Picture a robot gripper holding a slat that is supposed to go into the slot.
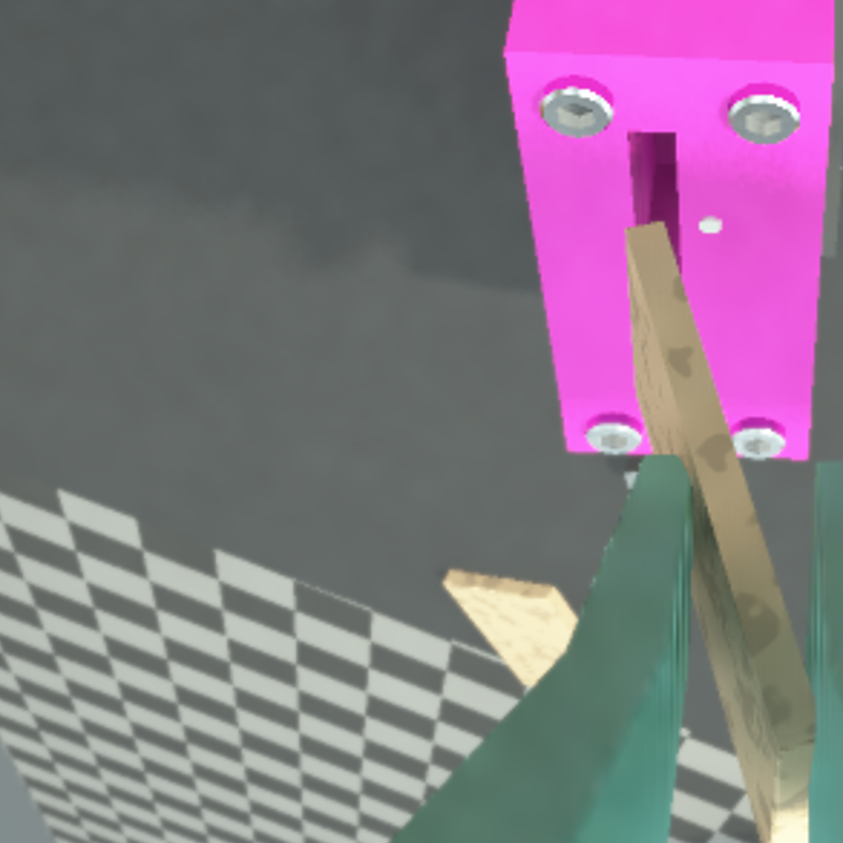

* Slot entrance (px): x=656, y=221
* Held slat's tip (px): x=647, y=310
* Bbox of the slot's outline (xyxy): [627, 131, 683, 300]
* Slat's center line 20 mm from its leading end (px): x=709, y=517
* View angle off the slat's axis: 55°
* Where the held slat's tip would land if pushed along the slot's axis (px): x=660, y=190
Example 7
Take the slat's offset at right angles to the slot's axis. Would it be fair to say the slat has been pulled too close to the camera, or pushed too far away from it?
pulled
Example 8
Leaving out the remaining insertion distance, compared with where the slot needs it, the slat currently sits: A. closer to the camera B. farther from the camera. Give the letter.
A
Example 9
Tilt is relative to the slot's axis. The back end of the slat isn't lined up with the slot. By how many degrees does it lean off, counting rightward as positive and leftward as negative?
+18°
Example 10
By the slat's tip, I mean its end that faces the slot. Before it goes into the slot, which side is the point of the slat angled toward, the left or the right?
It's angled toward the left.
